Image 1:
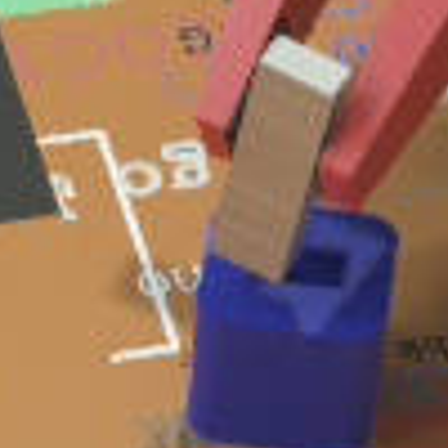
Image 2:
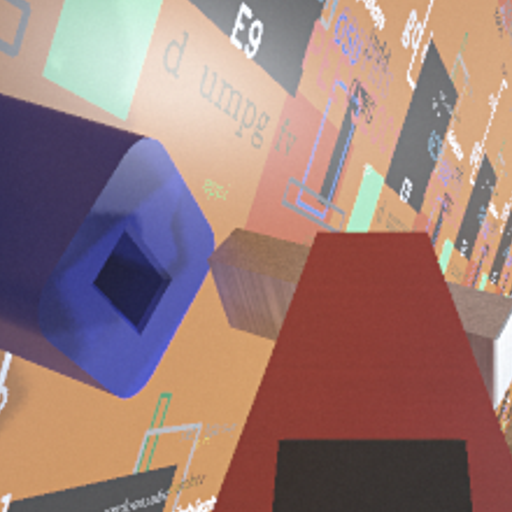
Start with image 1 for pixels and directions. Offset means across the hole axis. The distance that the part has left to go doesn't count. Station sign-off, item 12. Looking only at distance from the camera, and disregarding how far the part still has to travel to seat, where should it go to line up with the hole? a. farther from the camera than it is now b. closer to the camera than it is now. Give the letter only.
a

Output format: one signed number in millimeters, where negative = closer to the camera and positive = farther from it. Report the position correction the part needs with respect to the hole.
8

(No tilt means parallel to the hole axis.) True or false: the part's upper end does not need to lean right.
true

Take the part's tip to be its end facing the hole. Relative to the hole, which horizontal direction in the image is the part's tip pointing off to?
Left

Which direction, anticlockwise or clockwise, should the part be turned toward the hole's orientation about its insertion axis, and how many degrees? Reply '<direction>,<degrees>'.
anticlockwise,19

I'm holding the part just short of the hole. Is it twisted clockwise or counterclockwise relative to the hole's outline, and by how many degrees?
Clockwise, 19 degrees.

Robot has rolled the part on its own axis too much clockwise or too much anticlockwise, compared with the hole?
clockwise

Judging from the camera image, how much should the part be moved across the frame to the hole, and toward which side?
9 mm toward the right
